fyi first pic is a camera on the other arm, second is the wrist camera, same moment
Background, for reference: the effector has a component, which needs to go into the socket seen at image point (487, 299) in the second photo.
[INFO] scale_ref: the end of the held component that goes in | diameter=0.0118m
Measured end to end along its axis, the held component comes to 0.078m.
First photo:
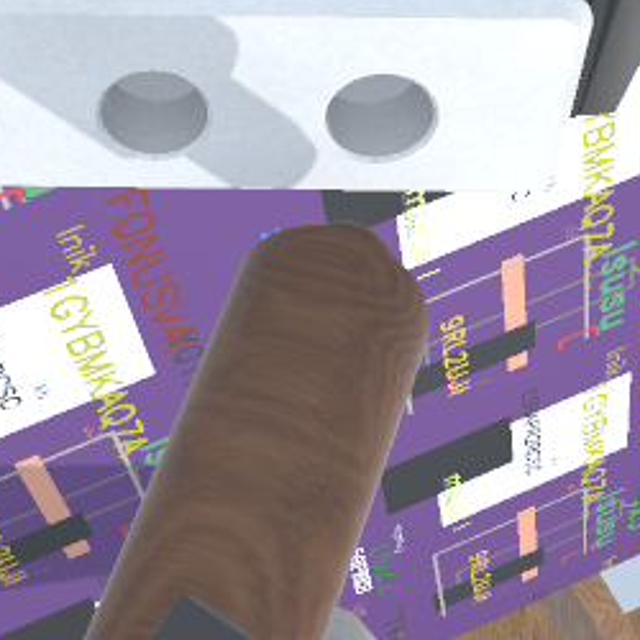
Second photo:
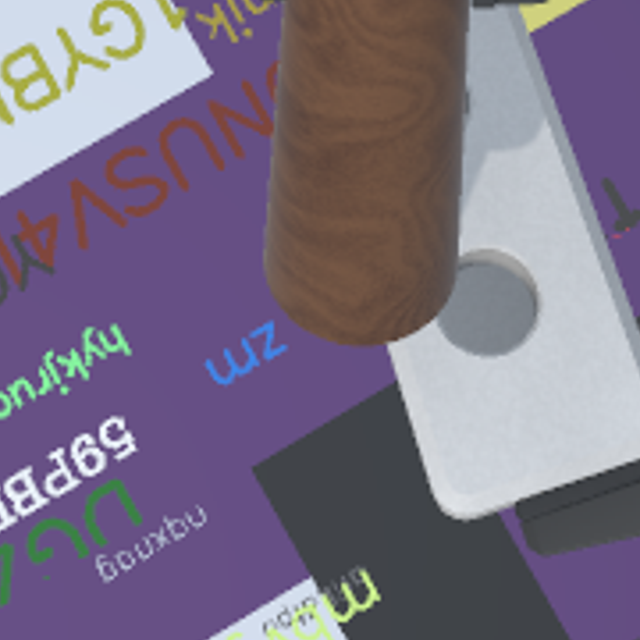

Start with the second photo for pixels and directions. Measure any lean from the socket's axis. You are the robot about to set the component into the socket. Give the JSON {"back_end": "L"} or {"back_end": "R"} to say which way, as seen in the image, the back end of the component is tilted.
{"back_end": "R"}
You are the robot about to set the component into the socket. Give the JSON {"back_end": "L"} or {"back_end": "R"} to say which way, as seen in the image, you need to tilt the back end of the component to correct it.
{"back_end": "L"}
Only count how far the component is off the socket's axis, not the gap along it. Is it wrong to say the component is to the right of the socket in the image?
Yes
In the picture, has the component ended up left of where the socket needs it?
Yes
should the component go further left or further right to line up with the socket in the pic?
further right
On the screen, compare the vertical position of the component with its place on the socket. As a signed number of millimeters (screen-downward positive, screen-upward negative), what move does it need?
-1.7 mm
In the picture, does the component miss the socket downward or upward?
It misses downward in the picture.
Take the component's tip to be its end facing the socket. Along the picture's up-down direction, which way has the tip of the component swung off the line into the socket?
Downward
